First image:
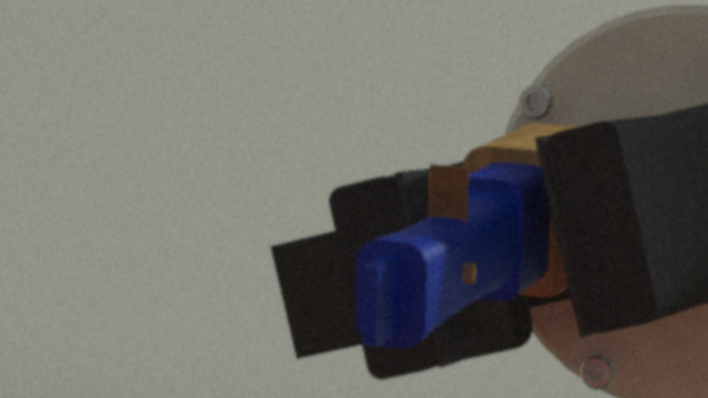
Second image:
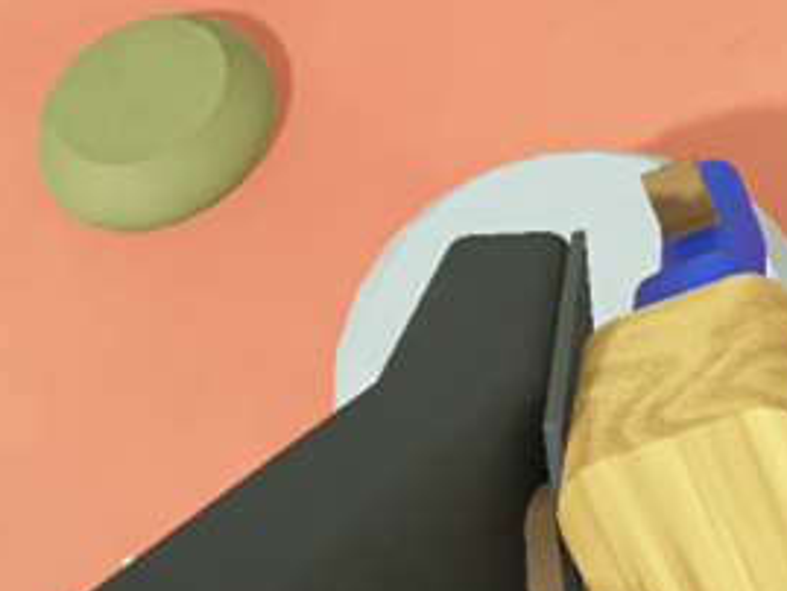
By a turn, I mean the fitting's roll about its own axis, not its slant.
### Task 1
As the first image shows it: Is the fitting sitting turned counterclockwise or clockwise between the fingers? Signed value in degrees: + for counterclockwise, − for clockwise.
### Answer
-18.1
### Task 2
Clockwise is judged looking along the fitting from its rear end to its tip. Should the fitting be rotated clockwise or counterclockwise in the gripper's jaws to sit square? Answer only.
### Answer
clockwise
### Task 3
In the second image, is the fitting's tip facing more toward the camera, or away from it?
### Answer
away
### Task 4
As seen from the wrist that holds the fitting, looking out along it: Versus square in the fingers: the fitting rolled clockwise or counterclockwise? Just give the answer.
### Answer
counterclockwise
